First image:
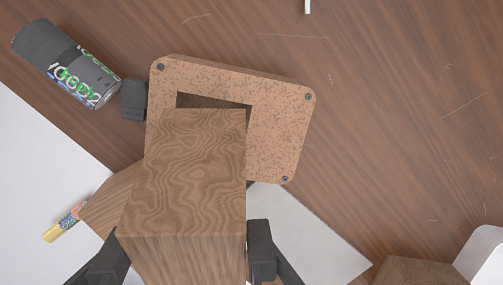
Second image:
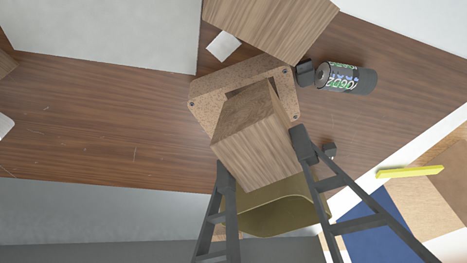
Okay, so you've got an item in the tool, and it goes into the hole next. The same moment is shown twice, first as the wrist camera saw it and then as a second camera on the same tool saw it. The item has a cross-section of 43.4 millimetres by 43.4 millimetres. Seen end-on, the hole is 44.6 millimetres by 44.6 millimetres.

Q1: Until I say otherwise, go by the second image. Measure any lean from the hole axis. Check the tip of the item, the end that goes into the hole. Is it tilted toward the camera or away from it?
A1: Away from it

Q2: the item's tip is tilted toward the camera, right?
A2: no

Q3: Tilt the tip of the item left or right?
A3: Left

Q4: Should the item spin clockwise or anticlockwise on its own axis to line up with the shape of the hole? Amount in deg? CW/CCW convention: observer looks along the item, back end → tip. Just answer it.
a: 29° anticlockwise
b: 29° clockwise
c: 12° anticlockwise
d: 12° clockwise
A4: d
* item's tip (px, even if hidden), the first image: (208, 138)
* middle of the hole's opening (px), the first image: (210, 133)
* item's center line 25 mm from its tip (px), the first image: (203, 169)
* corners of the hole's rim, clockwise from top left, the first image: (177, 91), (252, 105), (238, 170), (169, 159)
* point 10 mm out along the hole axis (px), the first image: (208, 139)
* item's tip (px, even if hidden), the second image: (256, 109)
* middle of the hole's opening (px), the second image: (255, 103)
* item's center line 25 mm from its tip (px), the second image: (257, 122)
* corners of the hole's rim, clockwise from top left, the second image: (224, 93), (273, 76), (283, 112), (241, 125)
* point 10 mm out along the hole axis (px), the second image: (256, 110)
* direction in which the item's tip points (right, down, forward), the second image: [0.08, -0.49, 0.87]
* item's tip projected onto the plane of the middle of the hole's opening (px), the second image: (255, 103)
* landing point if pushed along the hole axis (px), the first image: (209, 133)

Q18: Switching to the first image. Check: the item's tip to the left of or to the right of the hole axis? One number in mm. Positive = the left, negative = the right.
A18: 0.1
